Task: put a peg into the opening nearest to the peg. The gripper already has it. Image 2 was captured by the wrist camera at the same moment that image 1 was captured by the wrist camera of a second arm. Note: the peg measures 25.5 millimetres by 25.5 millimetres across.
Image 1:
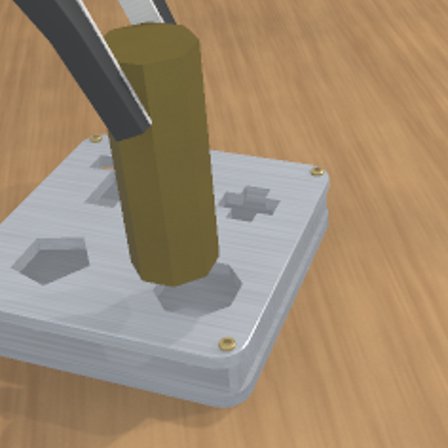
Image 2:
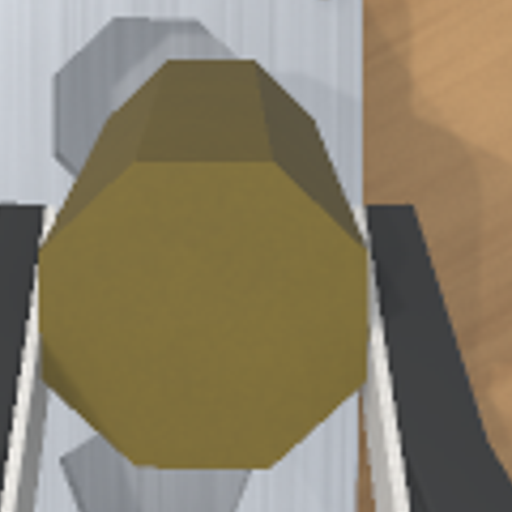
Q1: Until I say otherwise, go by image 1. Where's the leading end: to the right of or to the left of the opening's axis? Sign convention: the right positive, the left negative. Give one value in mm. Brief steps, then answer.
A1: Leading end at [175, 258], opening at [197, 286]
Gap along the axis ≈ 17.3 mm
Pushed straight in, it lands at [181, 300]
Its miss has a component of 18.2 px to the left
Scale that way ≈ 3.07 px/mm
Offset = 18.2 / 3.07 = 5.9 mm
=> -5.9
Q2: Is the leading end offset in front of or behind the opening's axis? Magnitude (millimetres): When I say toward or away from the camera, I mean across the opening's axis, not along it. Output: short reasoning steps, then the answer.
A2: Leading end at [175, 258], opening at [197, 286]
Gap along the axis ≈ 17.3 mm
Pushed straight in, it lands at [181, 300]
Its miss has a component of 10.7 px toward the viewer
Scale that way ≈ 2.01 px/mm
Offset = 10.7 / 2.01 = 5.3 mm
=> in front, 5.3 mm
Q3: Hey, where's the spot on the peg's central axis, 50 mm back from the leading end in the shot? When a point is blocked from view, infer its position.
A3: [155, 114]
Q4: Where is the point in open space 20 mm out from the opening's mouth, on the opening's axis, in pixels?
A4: [191, 238]
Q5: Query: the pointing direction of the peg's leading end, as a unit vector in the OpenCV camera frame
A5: [0.03, 0.80, 0.61]
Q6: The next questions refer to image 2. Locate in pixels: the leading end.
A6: [210, 160]
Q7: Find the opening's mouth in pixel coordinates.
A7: [155, 118]
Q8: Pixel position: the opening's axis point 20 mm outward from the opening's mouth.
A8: [149, 142]
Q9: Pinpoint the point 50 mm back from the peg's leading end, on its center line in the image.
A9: [206, 256]
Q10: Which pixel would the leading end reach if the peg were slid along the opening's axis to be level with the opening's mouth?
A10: [210, 137]
